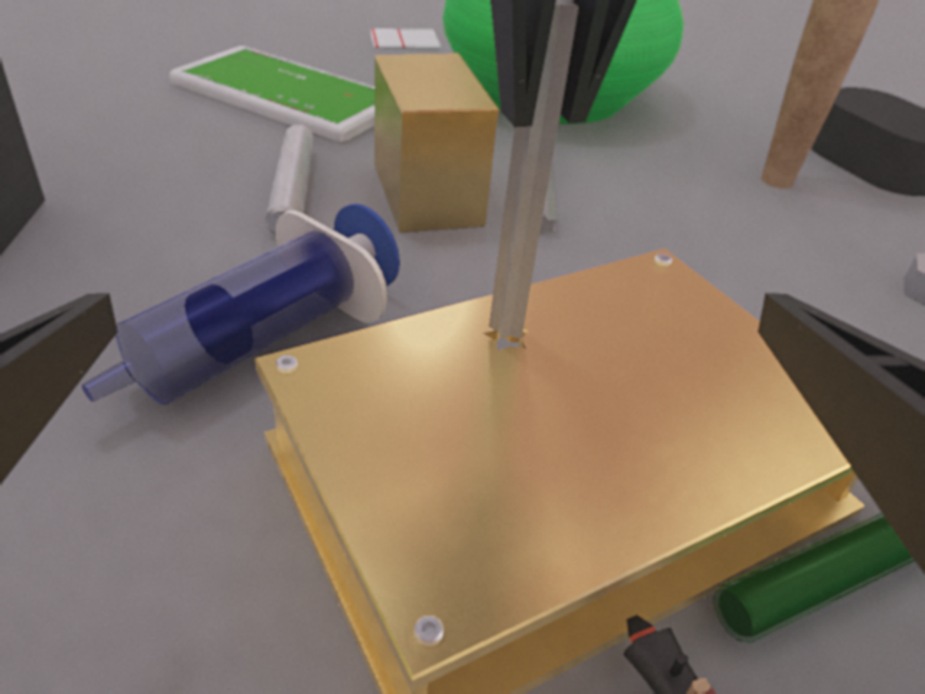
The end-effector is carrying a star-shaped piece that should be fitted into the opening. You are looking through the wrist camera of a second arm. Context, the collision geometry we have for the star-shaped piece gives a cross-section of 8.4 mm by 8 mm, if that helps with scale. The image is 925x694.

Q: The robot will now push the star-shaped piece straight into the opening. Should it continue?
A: Yes. It's lined up and straight, so slide it straight in.
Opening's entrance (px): (507, 336)
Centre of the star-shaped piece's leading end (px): (507, 329)
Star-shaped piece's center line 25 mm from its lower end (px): (521, 238)
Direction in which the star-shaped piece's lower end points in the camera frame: [-0.07, 0.77, 0.64]
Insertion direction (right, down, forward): [-0.07, 0.77, 0.63]
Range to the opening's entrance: 17.5 cm
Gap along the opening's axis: 1.8 mm
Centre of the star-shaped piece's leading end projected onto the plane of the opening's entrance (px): (506, 335)
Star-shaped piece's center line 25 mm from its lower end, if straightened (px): (520, 237)
